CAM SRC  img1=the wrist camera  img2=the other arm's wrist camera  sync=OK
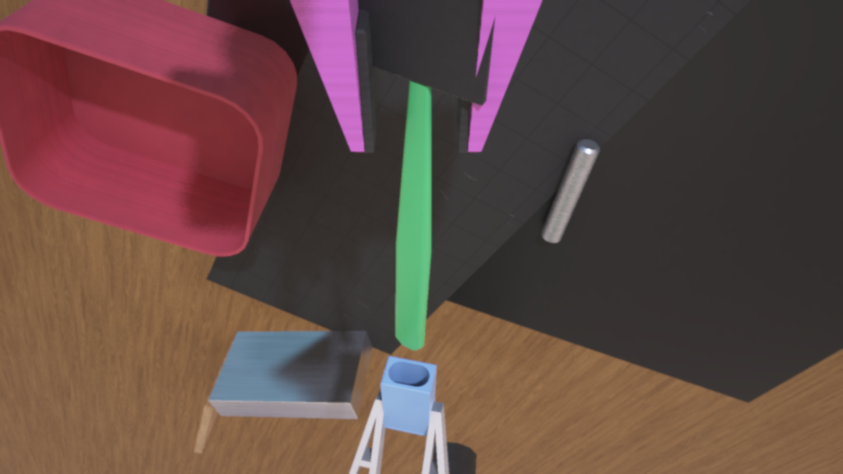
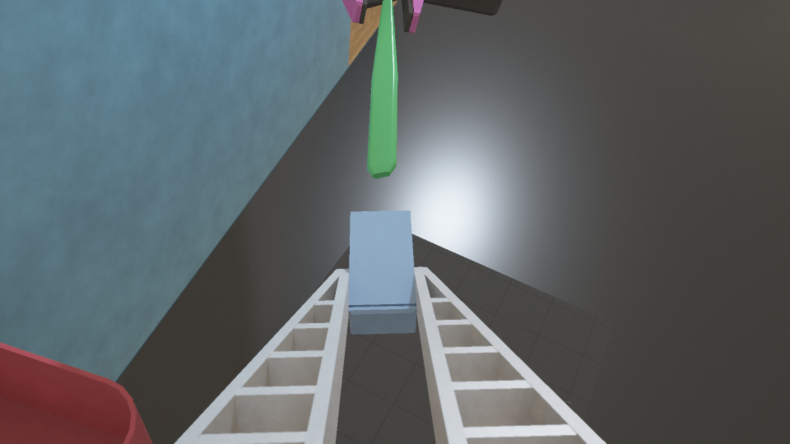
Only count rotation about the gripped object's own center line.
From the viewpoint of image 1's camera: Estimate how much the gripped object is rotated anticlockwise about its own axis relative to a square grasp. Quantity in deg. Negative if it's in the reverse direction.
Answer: -30

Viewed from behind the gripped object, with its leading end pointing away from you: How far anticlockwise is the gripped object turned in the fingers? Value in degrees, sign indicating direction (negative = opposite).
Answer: -30

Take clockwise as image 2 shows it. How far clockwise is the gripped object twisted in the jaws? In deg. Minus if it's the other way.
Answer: -30

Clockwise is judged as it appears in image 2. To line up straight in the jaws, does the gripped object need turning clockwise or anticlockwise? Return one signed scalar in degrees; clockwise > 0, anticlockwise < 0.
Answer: 30
